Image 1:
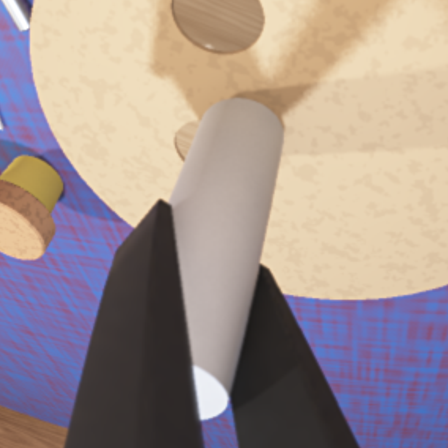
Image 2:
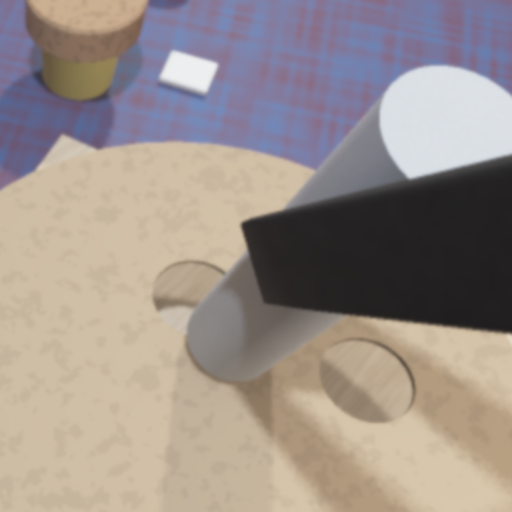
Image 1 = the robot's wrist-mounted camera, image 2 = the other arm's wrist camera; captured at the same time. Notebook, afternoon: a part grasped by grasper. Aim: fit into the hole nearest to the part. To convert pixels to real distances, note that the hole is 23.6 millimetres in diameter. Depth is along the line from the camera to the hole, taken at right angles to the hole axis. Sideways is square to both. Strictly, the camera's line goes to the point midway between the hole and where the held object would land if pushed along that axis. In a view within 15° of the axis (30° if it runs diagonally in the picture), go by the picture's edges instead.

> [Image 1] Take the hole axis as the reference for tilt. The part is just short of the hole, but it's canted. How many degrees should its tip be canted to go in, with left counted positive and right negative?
-2°
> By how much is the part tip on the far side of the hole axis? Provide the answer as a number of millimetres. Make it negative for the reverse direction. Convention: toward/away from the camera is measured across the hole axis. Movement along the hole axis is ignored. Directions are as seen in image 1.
-14.2
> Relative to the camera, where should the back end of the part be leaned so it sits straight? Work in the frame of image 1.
Away from the camera
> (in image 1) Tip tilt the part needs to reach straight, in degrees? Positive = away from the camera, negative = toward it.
-8°
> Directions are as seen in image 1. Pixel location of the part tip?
(241, 134)
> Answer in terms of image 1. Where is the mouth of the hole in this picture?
(212, 150)
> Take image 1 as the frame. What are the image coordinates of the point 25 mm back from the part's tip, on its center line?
(223, 194)
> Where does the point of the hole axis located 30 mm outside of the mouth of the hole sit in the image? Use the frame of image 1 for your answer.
(180, 228)
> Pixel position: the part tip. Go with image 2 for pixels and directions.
(231, 337)
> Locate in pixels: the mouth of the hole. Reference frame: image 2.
(196, 297)
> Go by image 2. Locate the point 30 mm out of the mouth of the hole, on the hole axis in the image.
(230, 227)
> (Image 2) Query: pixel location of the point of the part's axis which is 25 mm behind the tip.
(278, 296)
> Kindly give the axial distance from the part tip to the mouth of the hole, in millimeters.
4.0
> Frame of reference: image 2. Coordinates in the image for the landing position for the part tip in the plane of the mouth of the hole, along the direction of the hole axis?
(227, 344)
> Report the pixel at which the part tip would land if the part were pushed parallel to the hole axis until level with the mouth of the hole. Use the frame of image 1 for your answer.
(244, 125)
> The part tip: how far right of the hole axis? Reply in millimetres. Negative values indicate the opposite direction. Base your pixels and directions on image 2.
12.7
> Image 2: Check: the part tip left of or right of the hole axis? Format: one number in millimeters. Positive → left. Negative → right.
-12.7
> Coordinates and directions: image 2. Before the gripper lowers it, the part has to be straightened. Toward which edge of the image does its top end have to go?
Left
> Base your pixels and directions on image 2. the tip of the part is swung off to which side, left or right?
left
